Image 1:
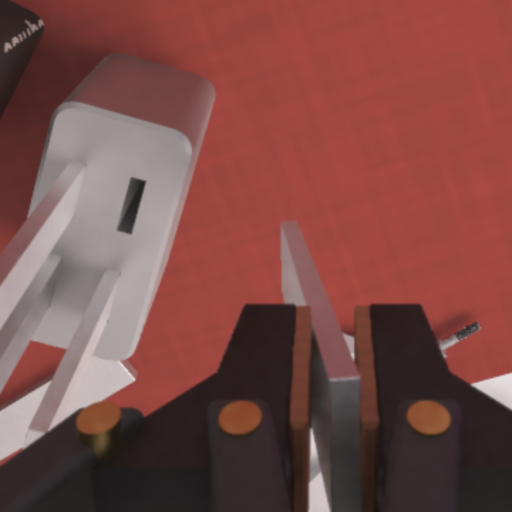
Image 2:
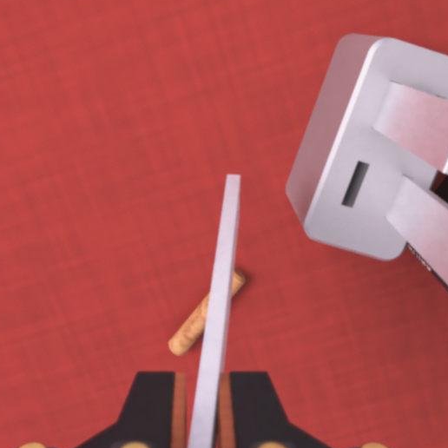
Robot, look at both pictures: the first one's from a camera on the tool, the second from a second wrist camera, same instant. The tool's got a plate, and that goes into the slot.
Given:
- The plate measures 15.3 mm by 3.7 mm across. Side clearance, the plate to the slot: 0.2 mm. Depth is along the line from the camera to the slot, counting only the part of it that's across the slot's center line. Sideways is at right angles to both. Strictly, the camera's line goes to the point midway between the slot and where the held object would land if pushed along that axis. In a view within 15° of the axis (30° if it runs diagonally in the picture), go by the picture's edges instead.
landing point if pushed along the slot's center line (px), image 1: [292, 214]
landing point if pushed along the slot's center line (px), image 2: [229, 177]
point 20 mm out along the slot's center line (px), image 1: [108, 251]
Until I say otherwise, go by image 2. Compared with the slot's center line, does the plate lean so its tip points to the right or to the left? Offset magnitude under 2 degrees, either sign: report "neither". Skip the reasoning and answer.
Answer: right
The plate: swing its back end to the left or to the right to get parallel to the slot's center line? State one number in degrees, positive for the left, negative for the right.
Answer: -16
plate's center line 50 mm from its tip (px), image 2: [216, 337]
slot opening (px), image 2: [355, 184]
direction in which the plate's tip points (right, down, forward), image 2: [0.13, -0.53, 0.84]
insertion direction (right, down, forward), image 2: [0.00, -0.24, 0.97]
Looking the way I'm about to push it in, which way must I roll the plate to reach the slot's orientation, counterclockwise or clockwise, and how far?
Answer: Clockwise, 17°.
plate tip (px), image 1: [289, 254]
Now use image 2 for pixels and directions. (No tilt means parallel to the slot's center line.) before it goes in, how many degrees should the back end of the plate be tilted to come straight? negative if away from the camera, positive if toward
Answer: +12°
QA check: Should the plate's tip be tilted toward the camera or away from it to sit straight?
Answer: The tip should be tilted 12° away from the camera.
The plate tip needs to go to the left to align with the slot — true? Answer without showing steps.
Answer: no
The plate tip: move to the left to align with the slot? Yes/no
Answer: no
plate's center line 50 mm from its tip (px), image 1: [312, 334]
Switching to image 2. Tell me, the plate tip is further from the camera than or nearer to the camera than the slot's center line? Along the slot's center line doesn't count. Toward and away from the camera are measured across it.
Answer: nearer
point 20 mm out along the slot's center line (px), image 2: [374, 205]
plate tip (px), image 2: [233, 195]
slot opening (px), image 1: [131, 205]
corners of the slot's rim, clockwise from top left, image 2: [358, 160], [369, 164], [352, 208], [340, 204]
